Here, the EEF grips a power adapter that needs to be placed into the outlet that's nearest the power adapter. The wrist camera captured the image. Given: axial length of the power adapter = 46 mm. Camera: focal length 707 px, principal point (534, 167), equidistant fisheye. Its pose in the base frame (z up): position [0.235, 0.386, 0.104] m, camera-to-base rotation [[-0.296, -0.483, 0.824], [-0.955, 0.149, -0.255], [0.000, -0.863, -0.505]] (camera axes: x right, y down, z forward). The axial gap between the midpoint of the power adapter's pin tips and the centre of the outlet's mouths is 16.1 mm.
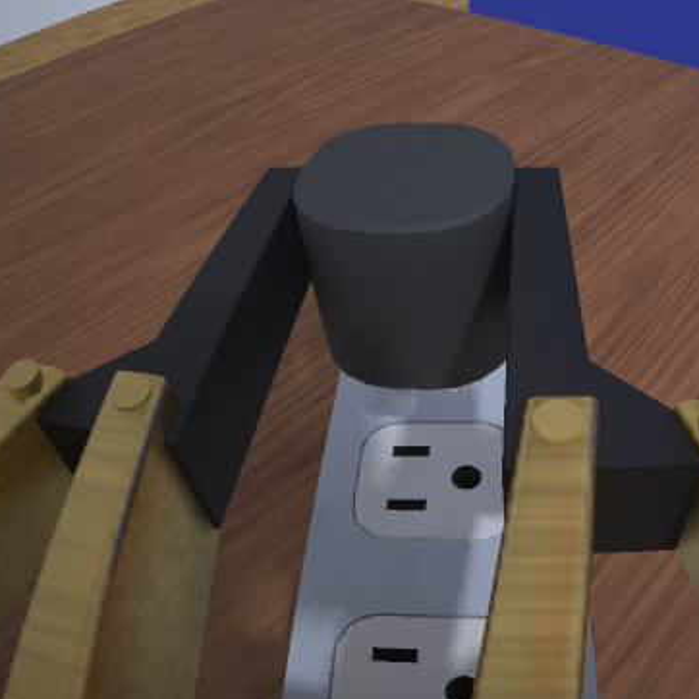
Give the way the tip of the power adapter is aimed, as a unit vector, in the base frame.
[0.00, 0.00, -1.00]

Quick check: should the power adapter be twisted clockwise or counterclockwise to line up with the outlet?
counterclockwise

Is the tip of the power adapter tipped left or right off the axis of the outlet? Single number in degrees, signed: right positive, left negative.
0

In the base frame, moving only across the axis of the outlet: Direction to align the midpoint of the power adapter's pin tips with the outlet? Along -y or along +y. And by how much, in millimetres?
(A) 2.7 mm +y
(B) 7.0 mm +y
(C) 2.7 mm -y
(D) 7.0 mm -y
A

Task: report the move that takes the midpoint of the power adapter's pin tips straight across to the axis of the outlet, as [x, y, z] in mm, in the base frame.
[-9.3, 2.7, 0.0]

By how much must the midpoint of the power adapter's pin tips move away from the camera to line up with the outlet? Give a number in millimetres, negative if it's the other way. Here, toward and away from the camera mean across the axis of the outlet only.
-9.5

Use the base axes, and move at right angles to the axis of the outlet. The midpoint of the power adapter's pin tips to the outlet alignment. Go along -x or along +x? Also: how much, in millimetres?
-x, 9.3 mm

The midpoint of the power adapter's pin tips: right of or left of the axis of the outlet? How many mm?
right, 2.0 mm

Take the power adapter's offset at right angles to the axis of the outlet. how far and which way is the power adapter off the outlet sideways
2.0 mm right
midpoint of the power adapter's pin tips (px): (431, 385)
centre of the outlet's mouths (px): (435, 477)
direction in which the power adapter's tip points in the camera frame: [0.00, 0.86, 0.51]
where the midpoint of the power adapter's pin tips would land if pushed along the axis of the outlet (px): (439, 438)
